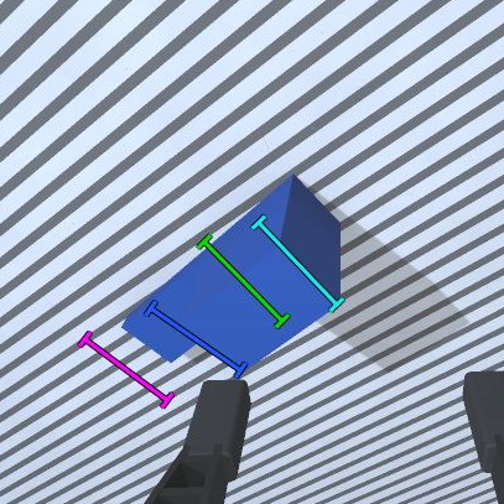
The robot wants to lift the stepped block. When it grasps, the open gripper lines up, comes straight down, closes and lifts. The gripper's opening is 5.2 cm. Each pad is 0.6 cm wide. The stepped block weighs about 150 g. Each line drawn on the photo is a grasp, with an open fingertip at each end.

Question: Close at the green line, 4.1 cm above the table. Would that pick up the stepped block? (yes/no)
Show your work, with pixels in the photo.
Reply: Open fingertips: (204, 241) and (282, 320)
Way in: clear.
The fingers overlap it by 2.9 cm from their tips.
Width at the pads: 3.4 cm
Once gripped, the pads press on it about 5° from head-on.
Weight: about 150 g
Center of mass: (253, 275), 0.0 cm horizontally from the middle of where it's gripped
The pads can hold that.
Answer: yes
